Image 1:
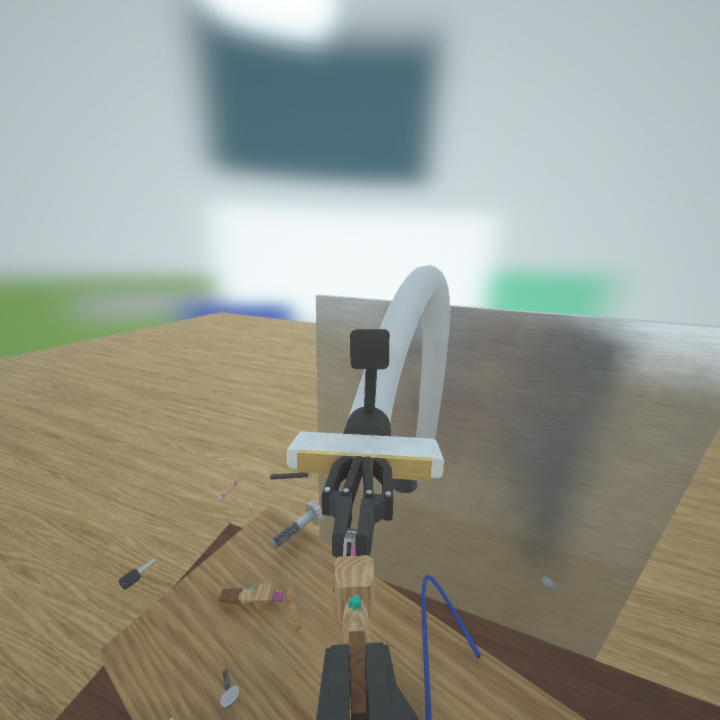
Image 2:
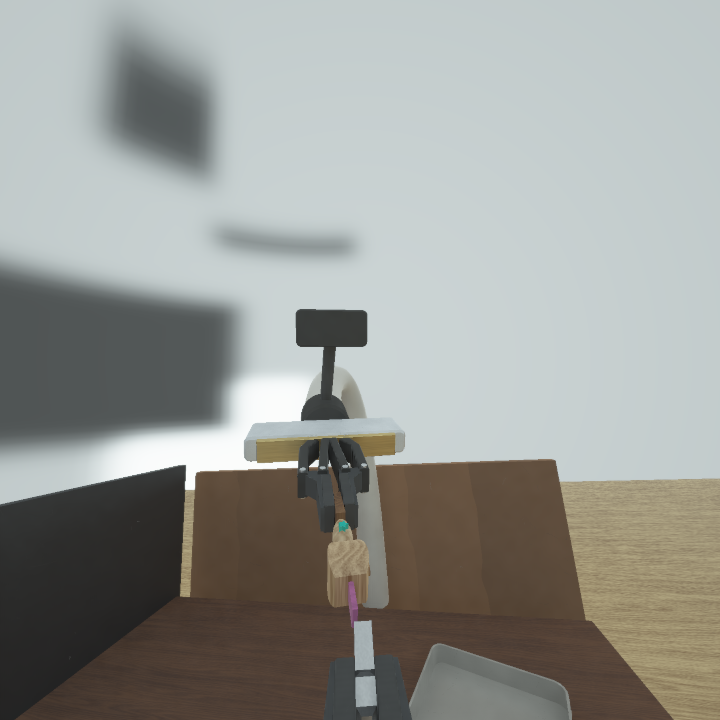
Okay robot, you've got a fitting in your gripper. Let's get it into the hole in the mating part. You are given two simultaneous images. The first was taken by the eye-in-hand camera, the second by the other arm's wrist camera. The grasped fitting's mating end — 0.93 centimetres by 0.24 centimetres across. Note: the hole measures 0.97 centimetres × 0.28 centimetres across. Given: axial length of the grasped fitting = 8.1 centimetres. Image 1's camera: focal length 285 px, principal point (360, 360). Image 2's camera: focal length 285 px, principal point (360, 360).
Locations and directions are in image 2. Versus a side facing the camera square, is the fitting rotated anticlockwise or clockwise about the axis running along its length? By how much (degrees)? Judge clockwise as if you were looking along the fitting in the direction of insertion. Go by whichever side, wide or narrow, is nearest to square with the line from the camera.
9° anticlockwise
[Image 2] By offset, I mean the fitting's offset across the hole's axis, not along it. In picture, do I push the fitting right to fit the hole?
Yes
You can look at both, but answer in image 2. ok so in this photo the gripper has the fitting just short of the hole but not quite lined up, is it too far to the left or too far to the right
too far to the left
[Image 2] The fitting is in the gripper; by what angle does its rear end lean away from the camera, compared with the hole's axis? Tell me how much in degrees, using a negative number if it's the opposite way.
+17
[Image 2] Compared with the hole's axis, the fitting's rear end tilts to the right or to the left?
Left
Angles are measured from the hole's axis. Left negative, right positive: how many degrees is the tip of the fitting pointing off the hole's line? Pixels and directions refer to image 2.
8°
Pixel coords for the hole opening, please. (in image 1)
(348, 551)
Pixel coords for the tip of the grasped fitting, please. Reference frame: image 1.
(353, 554)
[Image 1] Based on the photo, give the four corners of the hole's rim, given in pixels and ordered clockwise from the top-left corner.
(347, 542), (351, 542), (350, 561), (346, 560)
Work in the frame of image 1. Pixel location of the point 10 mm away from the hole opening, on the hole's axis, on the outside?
(347, 557)
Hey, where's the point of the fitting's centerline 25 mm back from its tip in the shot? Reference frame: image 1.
(354, 588)
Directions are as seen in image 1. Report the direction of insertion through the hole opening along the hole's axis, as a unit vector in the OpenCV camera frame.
[0.07, 0.29, 0.95]
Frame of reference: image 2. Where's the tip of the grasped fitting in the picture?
(355, 618)
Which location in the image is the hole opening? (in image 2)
(362, 629)
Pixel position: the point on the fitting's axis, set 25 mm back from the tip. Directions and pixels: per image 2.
(347, 568)
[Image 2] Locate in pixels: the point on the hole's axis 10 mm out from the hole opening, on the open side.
(361, 600)
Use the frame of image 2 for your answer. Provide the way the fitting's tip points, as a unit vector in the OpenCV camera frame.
[0.17, 0.14, -0.97]
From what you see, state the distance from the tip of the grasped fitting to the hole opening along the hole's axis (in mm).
3.9
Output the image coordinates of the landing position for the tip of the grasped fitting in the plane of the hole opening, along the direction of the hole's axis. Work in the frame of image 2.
(355, 630)
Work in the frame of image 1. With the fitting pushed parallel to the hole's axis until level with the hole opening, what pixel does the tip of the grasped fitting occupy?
(353, 552)
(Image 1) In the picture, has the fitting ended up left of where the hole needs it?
No
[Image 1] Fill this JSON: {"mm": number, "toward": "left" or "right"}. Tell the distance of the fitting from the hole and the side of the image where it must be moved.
{"mm": 2.9, "toward": "left"}
